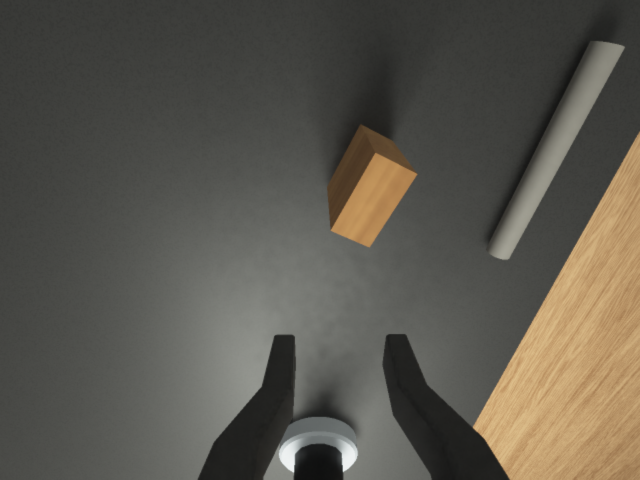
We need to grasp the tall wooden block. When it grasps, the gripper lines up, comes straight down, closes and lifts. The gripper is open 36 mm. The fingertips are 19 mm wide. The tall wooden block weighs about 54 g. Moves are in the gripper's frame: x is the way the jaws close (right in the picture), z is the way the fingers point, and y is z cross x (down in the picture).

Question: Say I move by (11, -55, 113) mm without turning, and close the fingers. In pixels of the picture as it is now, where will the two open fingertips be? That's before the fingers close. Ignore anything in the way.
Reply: (319, 143) and (378, 143)

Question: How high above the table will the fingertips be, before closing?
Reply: 33 mm

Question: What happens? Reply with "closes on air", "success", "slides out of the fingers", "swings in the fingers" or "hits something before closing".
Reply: hits something before closing

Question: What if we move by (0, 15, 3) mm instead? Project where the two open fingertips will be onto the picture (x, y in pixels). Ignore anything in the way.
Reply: (296, 370) and (379, 369)

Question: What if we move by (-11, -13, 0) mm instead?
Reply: (266, 328) and (359, 328)

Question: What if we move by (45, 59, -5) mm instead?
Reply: (393, 446) and (467, 445)

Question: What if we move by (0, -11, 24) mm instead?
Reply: (297, 292) and (377, 292)

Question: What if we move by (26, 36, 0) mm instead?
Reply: (354, 406) and (433, 405)

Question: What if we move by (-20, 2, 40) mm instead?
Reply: (260, 294) and (331, 293)

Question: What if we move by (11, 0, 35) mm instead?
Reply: (321, 297) and (394, 296)
